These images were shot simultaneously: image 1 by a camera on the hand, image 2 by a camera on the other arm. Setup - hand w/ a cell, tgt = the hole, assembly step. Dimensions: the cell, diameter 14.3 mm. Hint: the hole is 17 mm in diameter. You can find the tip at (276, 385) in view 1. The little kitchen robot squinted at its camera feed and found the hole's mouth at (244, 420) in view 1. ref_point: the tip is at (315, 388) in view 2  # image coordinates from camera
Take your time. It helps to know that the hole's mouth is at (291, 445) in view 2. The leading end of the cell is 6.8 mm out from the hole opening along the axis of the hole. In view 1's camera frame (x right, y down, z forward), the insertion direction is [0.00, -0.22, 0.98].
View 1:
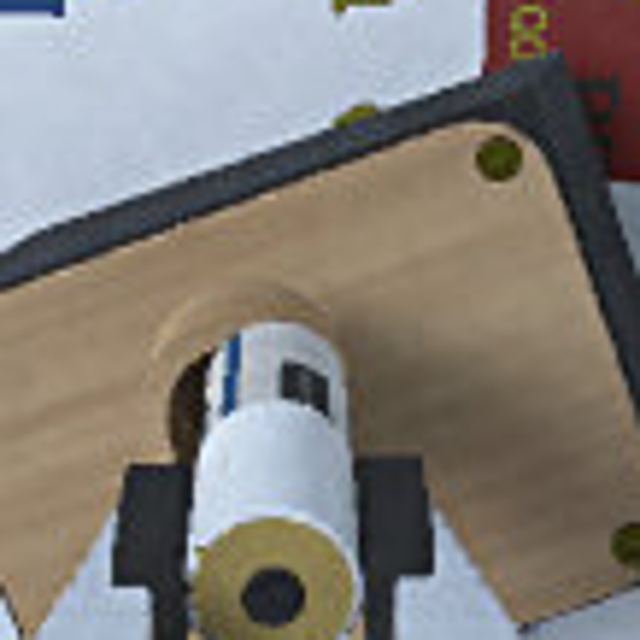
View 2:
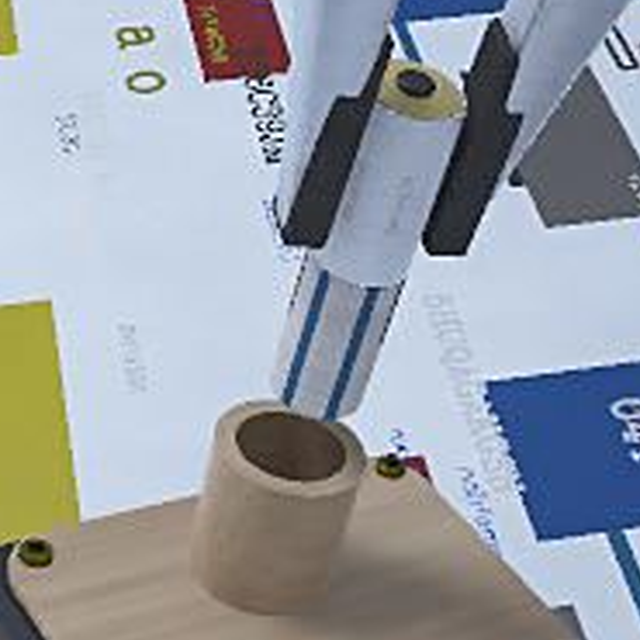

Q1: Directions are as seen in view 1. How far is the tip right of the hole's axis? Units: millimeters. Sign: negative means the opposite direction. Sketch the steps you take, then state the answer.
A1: Tip at (276, 385), hole at (244, 420)
Gap along the axis ≈ 6.8 mm
Pushed straight in, it lands at (276, 372)
Its miss has a component of 32.4 px right
Scale that way ≈ 9.27 px/mm
Offset = 32.4 / 9.27 = 3.5 mm
=> 3.5

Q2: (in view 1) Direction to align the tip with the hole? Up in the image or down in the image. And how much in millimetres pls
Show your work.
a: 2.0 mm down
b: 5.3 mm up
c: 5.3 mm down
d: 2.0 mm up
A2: Tip at (276, 385), hole at (244, 420)
Gap along the axis ≈ 6.8 mm
Pushed straight in, it lands at (276, 372)
Its miss has a component of 48.1 px up in the image
Scale that way ≈ 9.04 px/mm
Offset = 48.1 / 9.04 = 5.3 mm
=> c

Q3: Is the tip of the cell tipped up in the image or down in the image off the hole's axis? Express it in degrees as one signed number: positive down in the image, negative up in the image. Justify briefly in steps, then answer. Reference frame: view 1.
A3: Tip at (276, 385)
50 mm back along its center line: (273, 592)
If it were straight, that would be at (272, 524)
The difference has a component of 69.2 px down in the image
At about 12.15 px/mm, that's 69.2 / 12.15 = 5.7 mm
Its rear end leans asin(5.7 / 50) = 7° that way, so its tip points up in the image
=> -7
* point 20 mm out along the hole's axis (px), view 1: (240, 468)
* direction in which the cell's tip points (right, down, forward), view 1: [0.00, -0.33, 0.94]
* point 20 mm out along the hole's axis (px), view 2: (321, 332)
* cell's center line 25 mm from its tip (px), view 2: (360, 251)
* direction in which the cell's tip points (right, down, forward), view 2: [-0.24, 0.62, 0.75]
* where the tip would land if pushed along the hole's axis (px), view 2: (305, 425)
